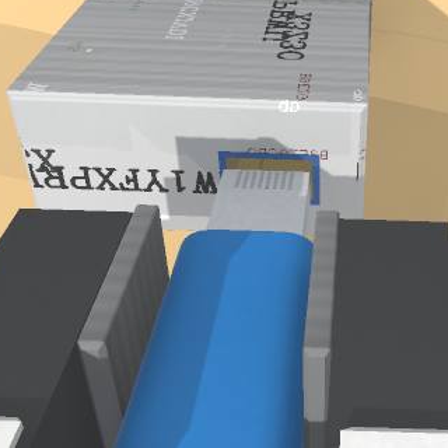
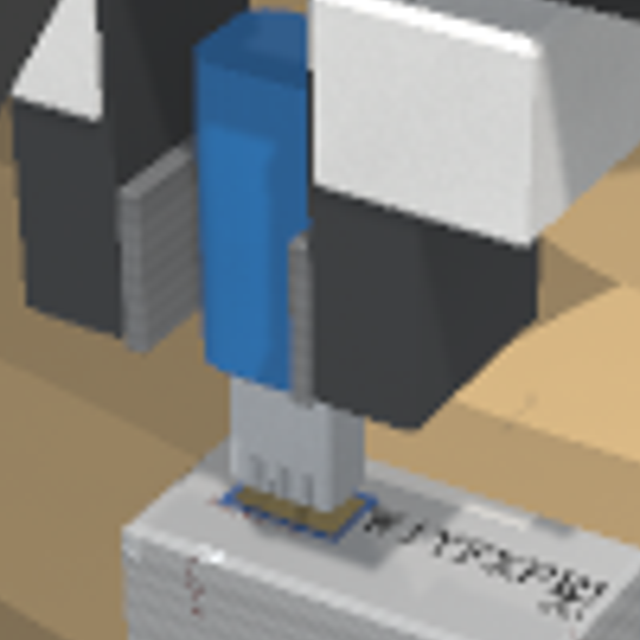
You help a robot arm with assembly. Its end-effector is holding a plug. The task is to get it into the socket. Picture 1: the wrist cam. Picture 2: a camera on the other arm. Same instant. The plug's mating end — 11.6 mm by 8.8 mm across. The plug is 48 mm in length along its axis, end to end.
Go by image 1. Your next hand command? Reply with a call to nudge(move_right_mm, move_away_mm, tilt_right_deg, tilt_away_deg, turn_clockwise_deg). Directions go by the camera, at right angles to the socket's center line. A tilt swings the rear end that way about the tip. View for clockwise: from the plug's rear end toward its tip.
nudge(0.0, 0.1, 0, 0, 0)
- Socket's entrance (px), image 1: (270, 178)
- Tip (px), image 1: (267, 188)
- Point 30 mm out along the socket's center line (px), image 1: (232, 362)
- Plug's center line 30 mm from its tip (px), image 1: (229, 382)
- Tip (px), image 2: (298, 482)
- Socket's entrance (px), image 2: (299, 500)
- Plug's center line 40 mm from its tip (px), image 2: (292, 125)
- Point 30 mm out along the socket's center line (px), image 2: (295, 241)
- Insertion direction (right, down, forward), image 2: [-0.02, 0.77, 0.64]
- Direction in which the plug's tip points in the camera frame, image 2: [-0.02, 0.78, 0.63]
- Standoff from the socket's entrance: 2.3 mm
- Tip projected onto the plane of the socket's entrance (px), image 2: (298, 501)
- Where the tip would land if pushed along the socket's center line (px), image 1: (269, 178)
